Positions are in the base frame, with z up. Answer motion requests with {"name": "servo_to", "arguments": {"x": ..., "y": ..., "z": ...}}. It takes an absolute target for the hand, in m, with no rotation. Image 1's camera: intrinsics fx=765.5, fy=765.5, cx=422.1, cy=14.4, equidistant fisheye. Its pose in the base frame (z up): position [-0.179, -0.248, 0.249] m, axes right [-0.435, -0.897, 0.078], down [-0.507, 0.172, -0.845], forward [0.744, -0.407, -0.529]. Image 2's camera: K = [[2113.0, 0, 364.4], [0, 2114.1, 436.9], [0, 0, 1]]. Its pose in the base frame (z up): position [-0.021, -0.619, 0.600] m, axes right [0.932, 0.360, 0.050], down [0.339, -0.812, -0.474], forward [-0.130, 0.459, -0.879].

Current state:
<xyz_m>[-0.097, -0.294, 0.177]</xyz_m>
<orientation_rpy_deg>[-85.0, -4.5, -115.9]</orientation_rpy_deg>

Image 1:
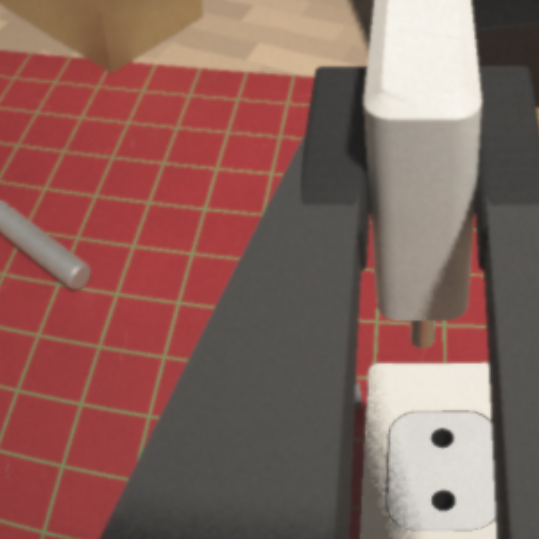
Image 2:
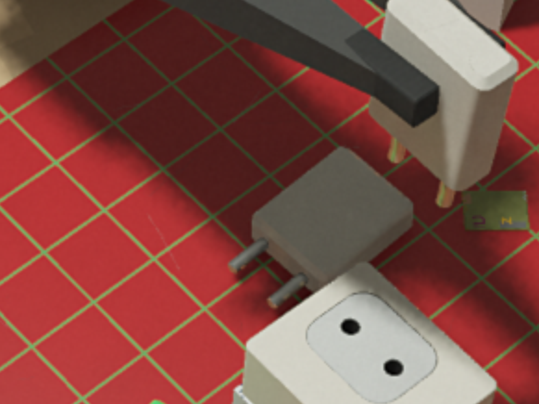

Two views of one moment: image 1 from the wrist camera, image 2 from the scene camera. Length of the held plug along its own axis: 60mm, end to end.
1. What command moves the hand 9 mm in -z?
{"name": "servo_to", "arguments": {"x": -0.097, "y": -0.294, "z": 0.168}}
